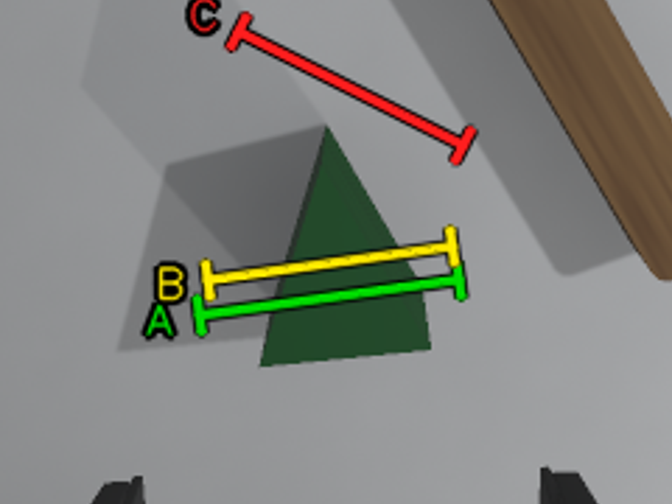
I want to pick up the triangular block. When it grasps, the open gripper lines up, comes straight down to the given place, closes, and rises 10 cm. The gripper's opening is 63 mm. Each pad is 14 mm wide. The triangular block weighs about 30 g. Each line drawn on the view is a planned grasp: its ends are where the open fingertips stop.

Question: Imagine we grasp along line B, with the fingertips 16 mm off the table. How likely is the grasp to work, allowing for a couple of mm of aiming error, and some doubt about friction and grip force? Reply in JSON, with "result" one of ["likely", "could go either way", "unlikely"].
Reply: {"result": "likely"}
